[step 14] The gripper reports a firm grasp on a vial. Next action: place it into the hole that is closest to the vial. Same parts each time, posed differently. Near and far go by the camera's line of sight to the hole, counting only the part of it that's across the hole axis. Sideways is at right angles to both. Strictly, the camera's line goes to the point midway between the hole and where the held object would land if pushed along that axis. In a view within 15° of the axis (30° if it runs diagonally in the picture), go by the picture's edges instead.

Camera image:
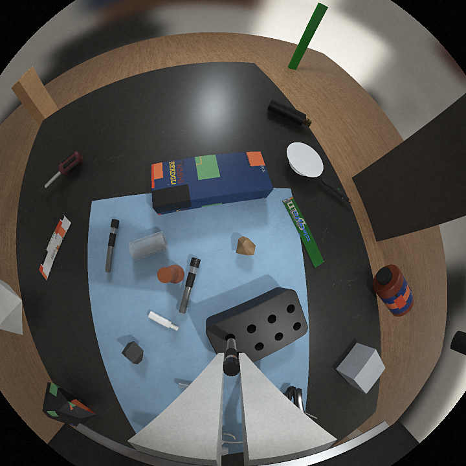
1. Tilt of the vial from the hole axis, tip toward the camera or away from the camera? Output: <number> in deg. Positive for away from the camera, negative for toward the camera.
9

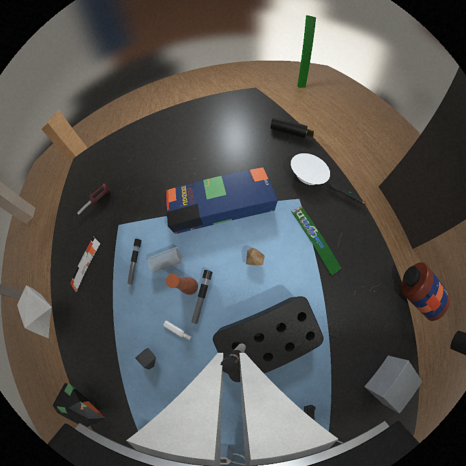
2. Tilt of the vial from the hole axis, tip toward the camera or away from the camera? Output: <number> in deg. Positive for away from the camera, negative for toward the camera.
3

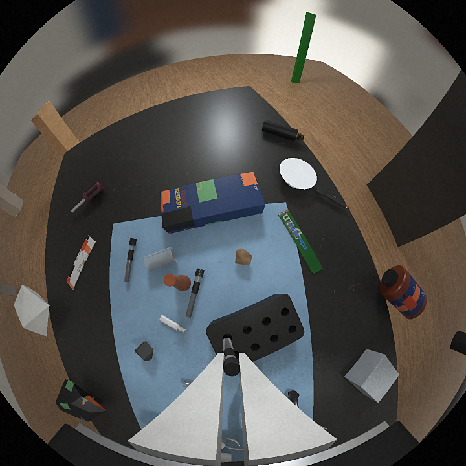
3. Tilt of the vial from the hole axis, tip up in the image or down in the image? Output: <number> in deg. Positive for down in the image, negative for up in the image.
0

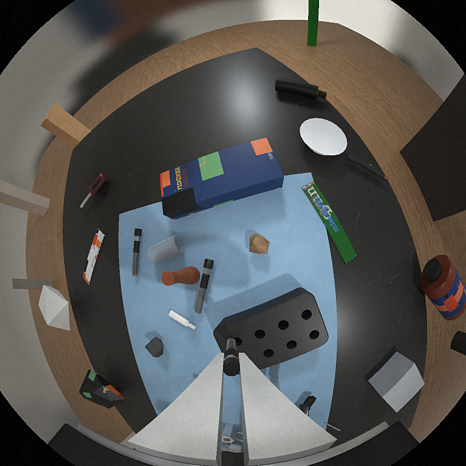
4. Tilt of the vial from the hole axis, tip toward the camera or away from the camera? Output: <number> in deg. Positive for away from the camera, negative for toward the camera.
13

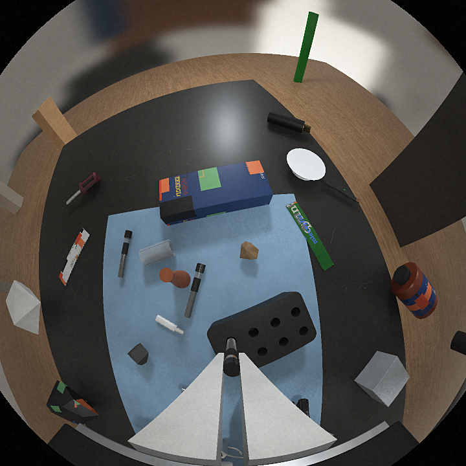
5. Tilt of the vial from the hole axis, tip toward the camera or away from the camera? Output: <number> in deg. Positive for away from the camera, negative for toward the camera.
0

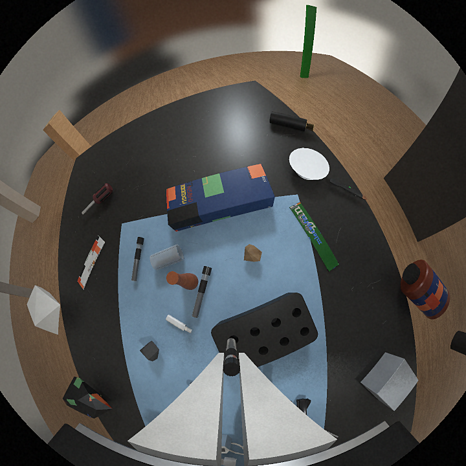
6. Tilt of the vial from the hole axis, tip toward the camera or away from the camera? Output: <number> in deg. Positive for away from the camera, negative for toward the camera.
2

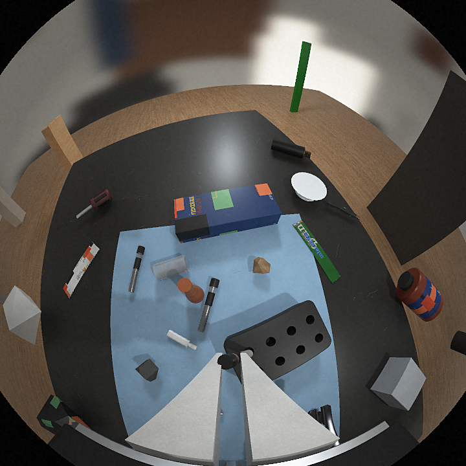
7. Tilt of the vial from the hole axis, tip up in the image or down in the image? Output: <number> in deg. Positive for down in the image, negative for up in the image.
5

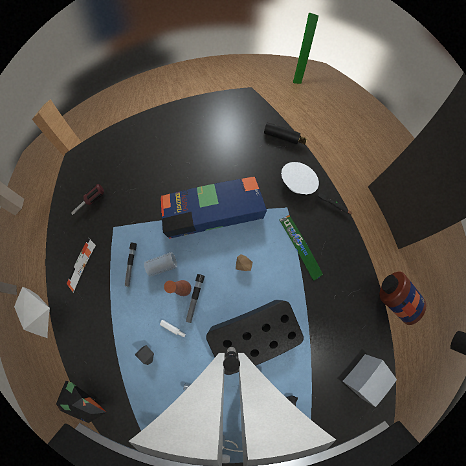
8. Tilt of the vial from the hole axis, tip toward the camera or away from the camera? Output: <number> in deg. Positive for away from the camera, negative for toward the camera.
11
